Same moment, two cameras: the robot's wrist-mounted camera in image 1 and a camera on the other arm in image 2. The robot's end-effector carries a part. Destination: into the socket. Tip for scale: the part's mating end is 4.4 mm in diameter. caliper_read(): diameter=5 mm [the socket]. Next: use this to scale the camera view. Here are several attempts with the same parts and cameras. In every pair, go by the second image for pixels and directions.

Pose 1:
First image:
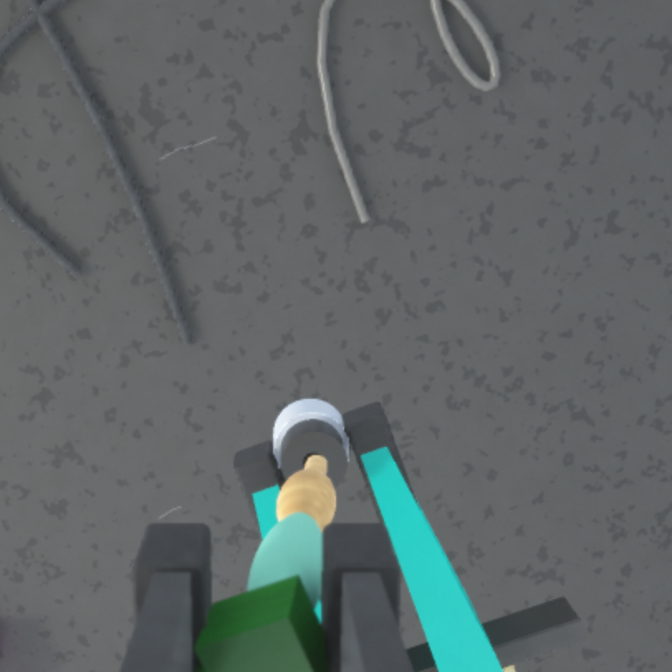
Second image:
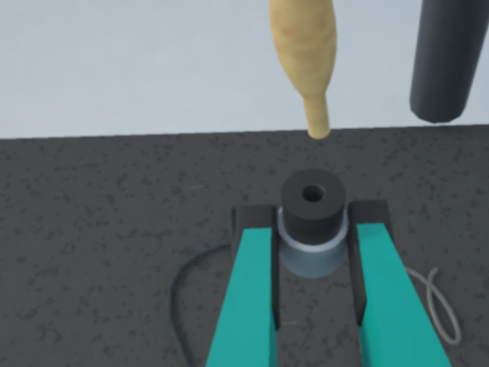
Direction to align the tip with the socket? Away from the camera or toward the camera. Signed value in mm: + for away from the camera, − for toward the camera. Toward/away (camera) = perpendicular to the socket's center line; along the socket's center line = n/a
-4.2
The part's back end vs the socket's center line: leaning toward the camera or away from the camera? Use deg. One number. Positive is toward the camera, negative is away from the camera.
-0.7
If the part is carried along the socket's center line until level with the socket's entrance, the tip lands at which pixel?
(317, 178)

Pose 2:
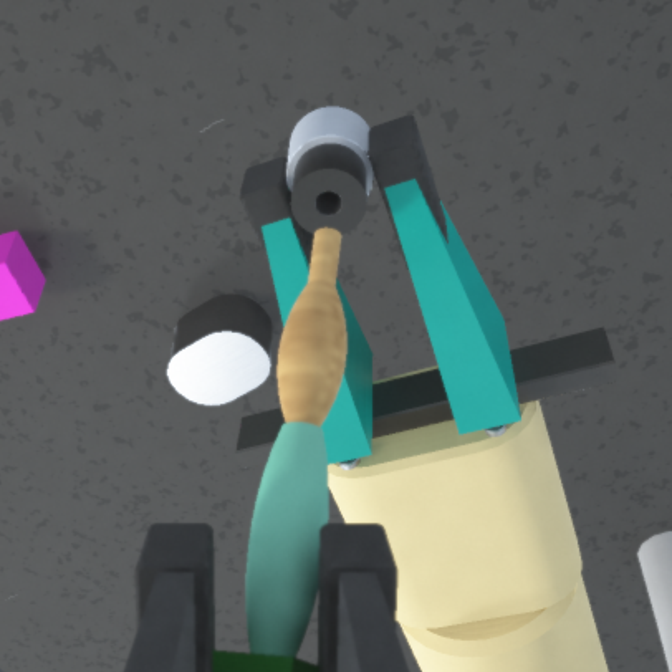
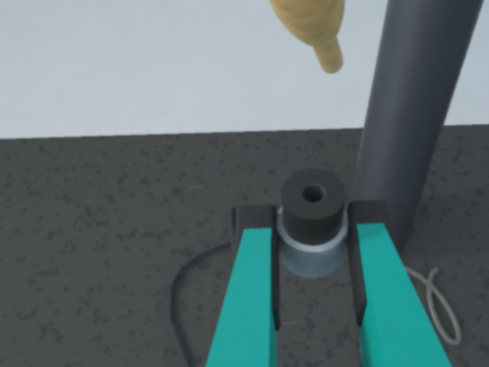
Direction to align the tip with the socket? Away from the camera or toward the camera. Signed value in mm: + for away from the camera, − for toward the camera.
-8.9
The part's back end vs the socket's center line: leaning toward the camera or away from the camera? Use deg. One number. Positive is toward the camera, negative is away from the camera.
+27.2
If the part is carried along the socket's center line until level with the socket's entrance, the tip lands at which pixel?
(326, 163)

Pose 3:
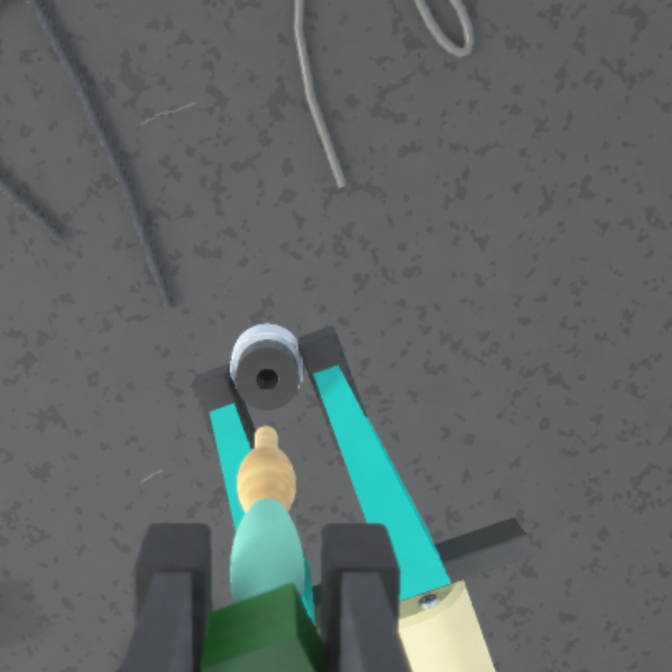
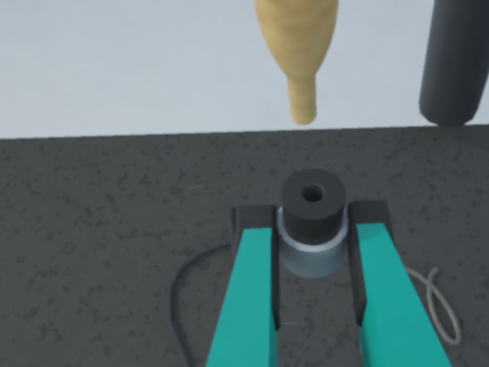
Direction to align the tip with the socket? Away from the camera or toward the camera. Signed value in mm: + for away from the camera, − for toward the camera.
+5.2
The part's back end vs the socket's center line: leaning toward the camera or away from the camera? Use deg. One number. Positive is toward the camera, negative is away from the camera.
+7.1
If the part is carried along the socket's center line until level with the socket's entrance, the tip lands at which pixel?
(304, 211)

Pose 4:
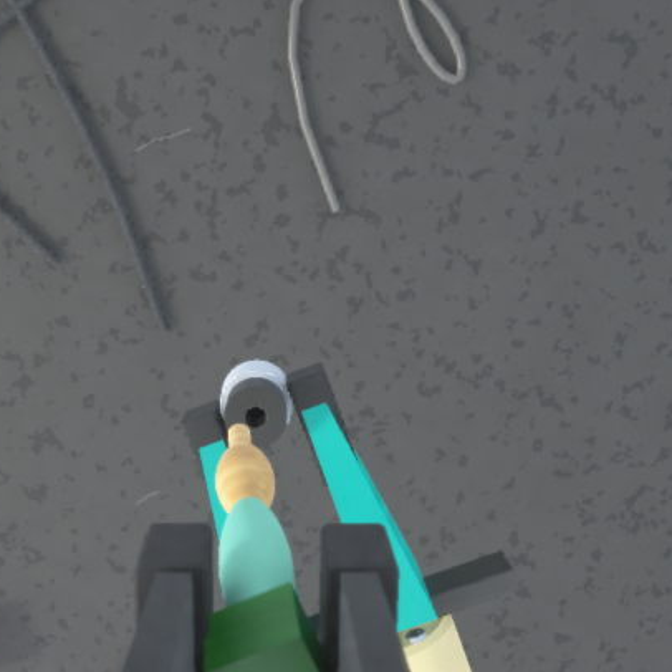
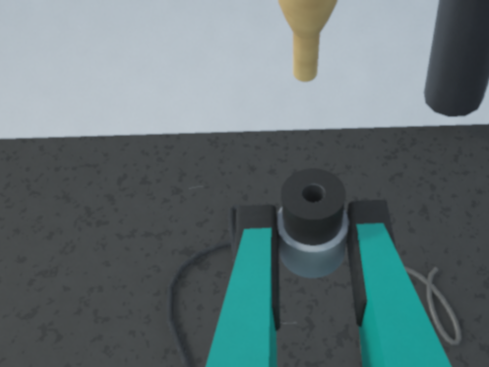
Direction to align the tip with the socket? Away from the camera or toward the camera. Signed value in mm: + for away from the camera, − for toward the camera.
-4.5
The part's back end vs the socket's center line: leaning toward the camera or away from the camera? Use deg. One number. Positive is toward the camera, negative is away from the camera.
+9.4
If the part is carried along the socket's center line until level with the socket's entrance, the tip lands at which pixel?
(305, 177)

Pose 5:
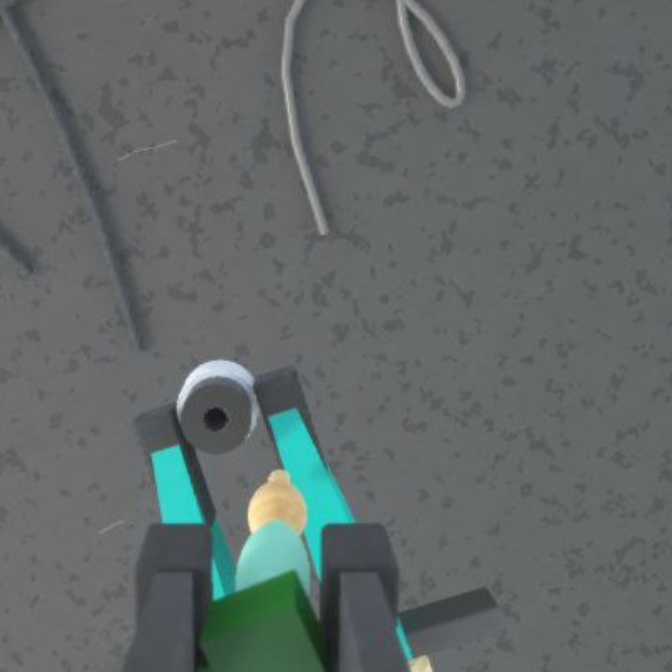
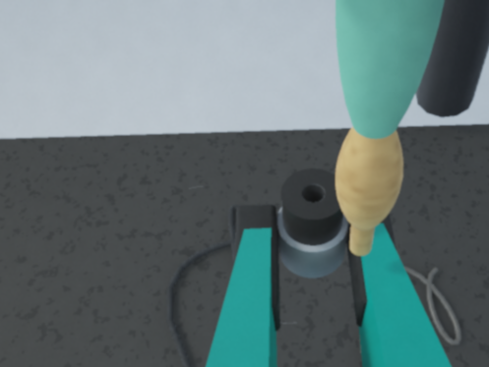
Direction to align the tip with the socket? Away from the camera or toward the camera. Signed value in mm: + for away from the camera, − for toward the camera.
+13.9
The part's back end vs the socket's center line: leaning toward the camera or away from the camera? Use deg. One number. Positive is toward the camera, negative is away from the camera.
+1.4
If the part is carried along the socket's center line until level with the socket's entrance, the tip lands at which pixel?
(359, 251)
